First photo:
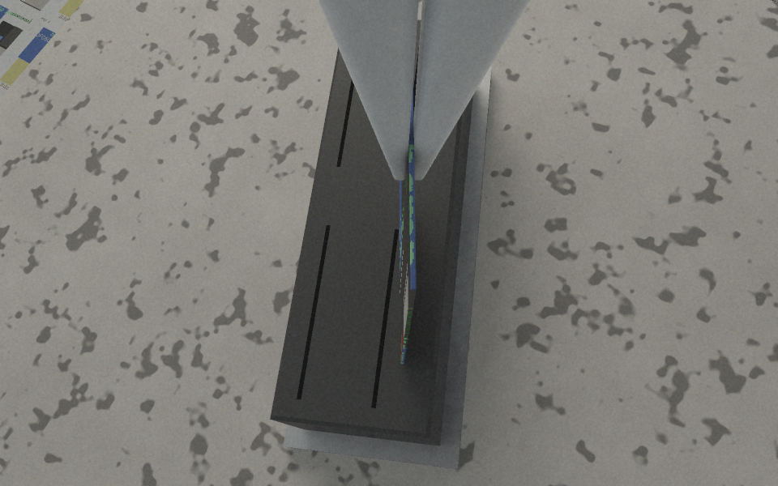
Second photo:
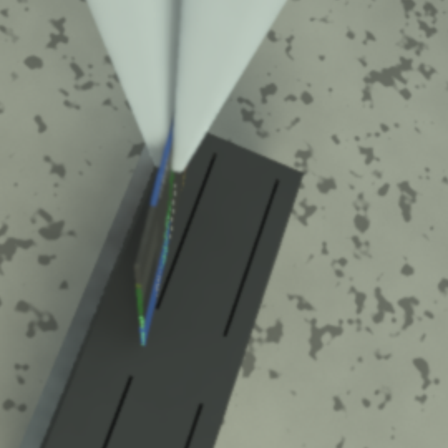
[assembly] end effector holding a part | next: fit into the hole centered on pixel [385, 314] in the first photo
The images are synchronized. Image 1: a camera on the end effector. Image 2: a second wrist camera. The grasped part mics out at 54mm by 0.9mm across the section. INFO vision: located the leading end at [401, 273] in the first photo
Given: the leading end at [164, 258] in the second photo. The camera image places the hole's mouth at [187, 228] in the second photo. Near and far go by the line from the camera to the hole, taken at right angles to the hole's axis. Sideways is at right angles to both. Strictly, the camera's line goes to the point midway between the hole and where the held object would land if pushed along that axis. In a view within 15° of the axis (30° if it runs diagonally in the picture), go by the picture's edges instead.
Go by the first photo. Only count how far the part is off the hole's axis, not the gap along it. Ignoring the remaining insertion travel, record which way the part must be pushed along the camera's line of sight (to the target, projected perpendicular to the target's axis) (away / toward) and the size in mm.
Toward, 8.2 mm
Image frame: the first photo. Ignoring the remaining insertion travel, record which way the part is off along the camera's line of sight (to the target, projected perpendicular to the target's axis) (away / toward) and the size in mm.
Away, 8.2 mm
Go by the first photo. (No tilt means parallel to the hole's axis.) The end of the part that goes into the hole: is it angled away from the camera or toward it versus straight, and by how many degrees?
Away from the camera, 6.2°
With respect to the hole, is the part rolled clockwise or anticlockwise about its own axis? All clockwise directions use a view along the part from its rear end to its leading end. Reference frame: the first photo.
Anticlockwise
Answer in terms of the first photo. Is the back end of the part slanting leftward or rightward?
It slants rightward.
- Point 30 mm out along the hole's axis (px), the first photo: [366, 284]
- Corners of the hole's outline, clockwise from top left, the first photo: [394, 232], [398, 232], [376, 404], [371, 404]
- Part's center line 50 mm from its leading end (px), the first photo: [405, 212]
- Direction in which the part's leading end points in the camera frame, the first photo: [-0.01, 0.32, 0.95]
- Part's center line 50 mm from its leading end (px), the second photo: [168, 196]
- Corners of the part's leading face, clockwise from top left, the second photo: [181, 181], [184, 182], [145, 341], [142, 340]
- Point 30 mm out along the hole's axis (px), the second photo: [209, 200]
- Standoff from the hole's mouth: 2.4 mm
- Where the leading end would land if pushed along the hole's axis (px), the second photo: [163, 259]
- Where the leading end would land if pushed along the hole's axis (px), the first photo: [402, 275]
